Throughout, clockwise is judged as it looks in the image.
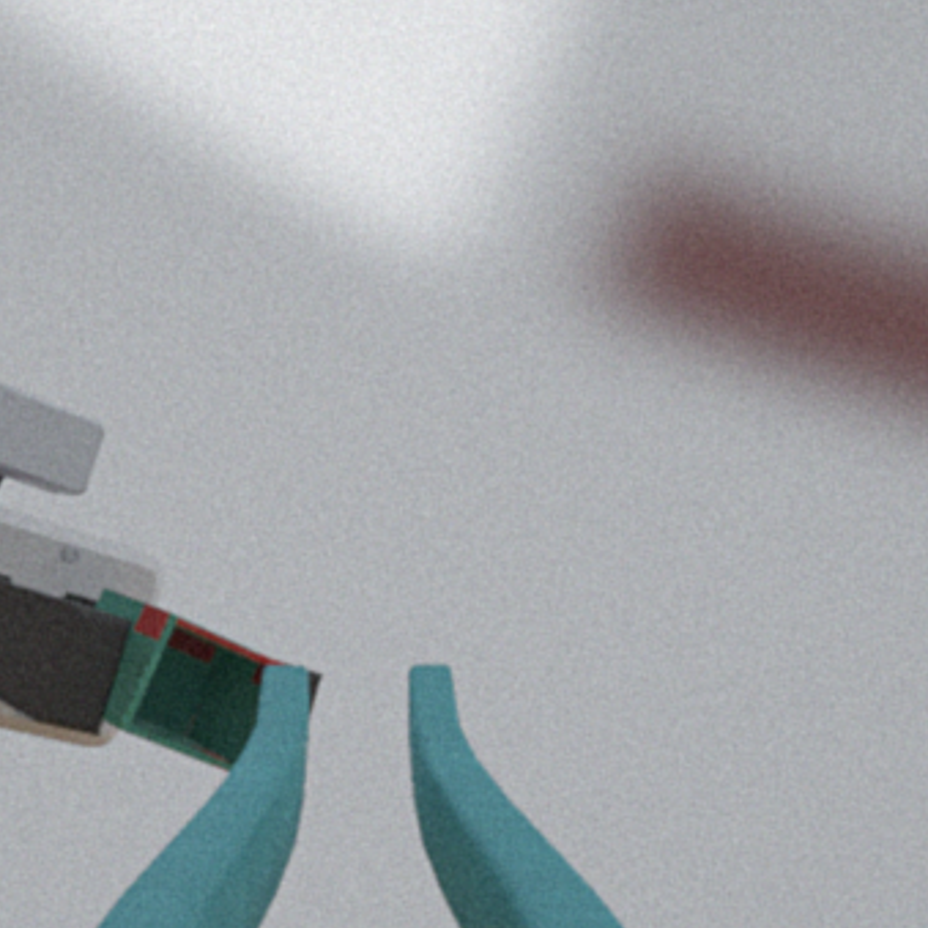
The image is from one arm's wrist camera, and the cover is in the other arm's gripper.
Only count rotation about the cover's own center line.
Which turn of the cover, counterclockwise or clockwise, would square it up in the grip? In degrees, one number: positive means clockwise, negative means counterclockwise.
-7.5
